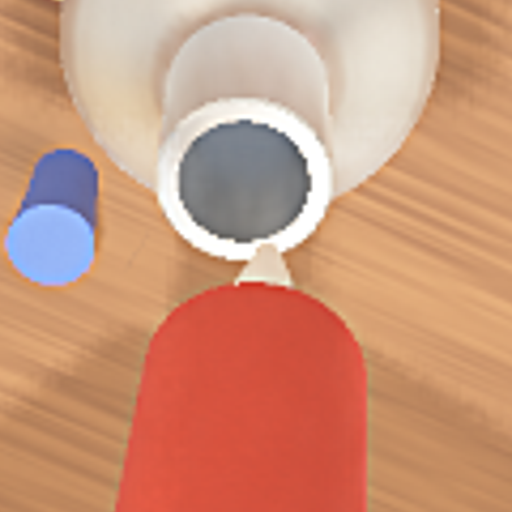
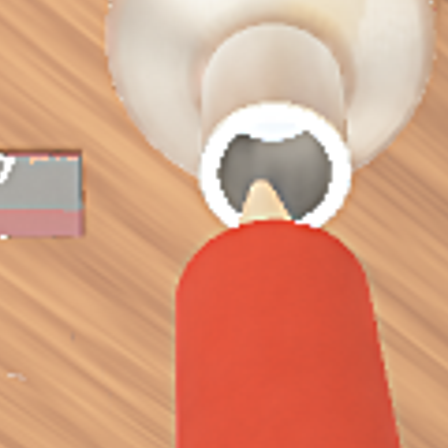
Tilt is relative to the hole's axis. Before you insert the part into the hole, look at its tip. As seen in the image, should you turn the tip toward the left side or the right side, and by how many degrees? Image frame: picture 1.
The left side, 2 degrees
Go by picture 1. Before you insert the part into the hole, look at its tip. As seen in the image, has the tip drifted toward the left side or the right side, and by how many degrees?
The right side, 2 degrees
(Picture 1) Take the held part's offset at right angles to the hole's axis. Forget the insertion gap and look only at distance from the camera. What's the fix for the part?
Move it toward the camera.
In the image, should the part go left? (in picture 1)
Yes
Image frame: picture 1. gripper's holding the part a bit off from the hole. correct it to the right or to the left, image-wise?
to the left
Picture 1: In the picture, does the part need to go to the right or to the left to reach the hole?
It needs to go to the left.
